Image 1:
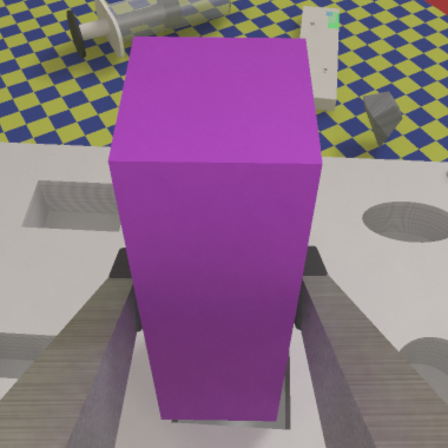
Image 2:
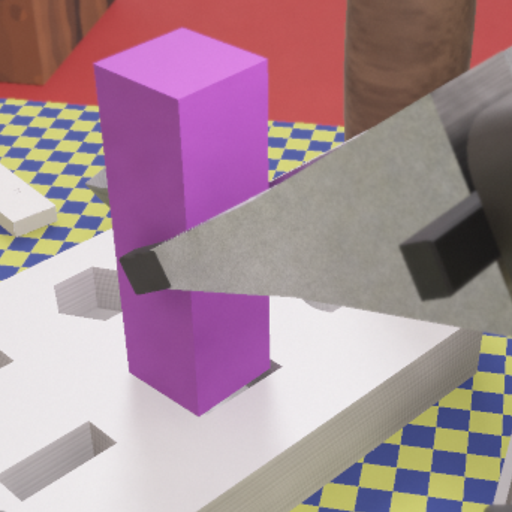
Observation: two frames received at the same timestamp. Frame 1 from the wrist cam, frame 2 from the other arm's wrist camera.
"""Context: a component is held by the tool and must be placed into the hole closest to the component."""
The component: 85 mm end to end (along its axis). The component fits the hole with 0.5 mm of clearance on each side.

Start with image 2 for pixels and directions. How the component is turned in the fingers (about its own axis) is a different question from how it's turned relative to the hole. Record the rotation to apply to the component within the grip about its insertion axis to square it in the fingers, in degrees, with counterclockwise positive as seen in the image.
+2°
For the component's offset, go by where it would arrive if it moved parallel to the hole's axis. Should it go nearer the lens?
No
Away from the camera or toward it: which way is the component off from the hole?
toward
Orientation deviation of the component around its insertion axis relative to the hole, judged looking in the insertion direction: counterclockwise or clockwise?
counterclockwise
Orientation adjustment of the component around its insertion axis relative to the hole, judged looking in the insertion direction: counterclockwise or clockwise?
clockwise
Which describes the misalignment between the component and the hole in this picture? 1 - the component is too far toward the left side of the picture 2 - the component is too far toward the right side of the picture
1
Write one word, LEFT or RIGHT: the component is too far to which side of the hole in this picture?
LEFT
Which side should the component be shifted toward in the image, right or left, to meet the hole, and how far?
Right, 2.8 mm
